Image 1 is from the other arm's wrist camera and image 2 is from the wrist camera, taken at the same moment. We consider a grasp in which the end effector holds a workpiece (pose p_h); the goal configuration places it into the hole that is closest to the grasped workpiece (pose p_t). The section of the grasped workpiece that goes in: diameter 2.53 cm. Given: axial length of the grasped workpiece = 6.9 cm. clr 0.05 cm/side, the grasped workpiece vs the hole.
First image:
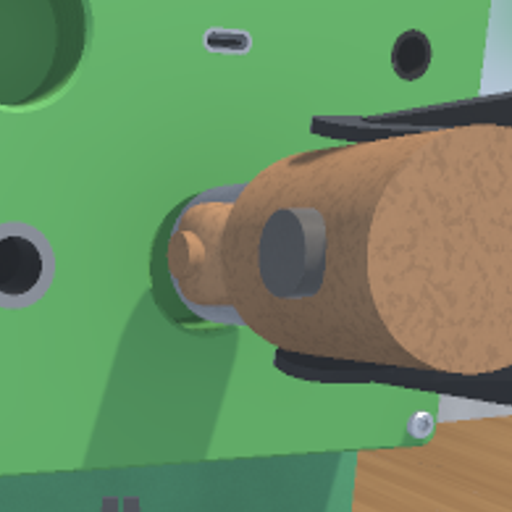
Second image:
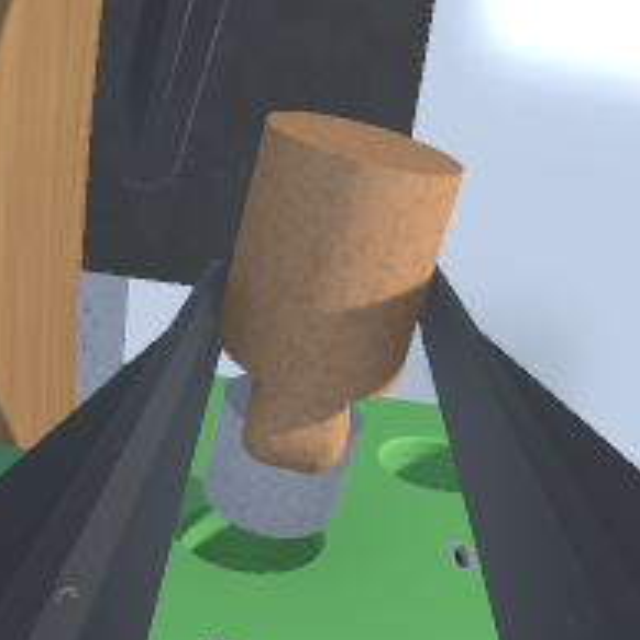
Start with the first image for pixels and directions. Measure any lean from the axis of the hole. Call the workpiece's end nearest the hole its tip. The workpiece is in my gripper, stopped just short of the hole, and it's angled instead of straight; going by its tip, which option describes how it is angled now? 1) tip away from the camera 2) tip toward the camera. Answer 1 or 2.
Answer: 2

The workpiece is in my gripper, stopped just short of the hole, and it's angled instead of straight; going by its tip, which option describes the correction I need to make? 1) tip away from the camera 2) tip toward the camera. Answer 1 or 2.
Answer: 1

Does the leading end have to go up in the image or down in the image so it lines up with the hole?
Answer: down

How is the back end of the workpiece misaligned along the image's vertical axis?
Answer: Tilted up

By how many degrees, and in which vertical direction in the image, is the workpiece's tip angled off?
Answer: 7° down

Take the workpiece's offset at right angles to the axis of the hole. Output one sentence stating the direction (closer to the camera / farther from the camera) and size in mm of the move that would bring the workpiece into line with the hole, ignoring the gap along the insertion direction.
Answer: Move it 1.7 mm farther from the camera.

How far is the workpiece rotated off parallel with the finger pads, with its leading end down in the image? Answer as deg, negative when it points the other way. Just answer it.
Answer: 14
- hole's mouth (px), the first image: (213, 265)
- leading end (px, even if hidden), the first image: (224, 255)
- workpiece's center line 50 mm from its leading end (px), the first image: (392, 253)
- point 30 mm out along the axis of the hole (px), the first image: (290, 284)
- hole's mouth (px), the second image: (250, 531)
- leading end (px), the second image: (268, 499)
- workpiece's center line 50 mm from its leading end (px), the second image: (336, 250)
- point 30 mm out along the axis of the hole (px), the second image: (269, 386)
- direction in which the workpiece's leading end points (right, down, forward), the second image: [-0.25, 0.92, 0.31]
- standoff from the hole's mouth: 6.8 mm
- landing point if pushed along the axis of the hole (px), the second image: (263, 529)
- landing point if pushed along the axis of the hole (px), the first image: (208, 252)

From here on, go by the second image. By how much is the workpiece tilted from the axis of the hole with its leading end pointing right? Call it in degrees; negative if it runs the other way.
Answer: -6
